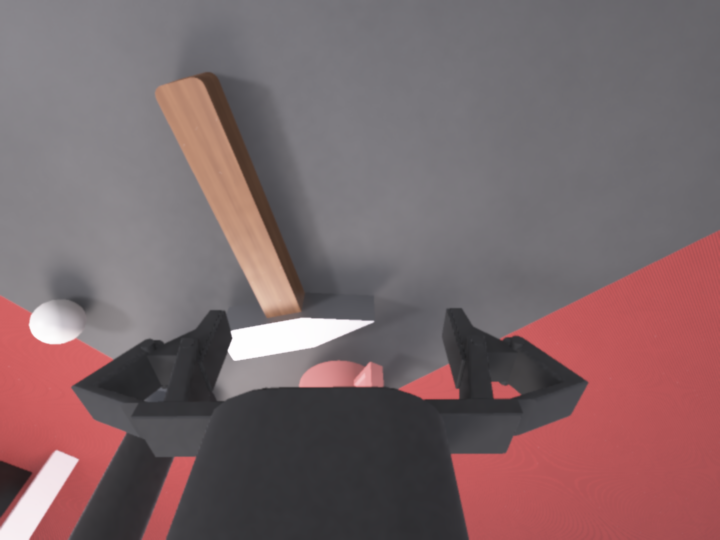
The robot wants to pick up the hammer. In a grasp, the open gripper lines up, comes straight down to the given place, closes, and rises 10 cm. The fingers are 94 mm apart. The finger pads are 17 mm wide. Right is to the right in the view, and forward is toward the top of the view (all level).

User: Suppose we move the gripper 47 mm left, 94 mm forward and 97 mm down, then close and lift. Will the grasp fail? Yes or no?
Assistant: Yes
